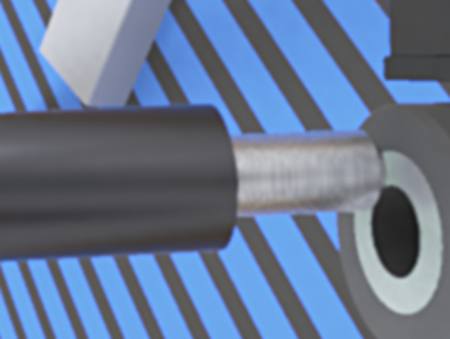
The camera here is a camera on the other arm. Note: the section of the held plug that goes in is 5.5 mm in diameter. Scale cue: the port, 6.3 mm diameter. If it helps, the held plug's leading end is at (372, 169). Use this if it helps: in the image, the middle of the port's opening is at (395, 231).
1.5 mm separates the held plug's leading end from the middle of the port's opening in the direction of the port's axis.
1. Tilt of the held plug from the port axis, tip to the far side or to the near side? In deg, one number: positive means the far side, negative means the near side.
-2
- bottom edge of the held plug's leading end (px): (375, 197)
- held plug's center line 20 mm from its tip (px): (79, 182)
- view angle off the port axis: 61°
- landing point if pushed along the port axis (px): (392, 169)
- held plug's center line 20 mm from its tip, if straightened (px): (81, 173)
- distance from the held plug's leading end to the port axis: 4.2 mm
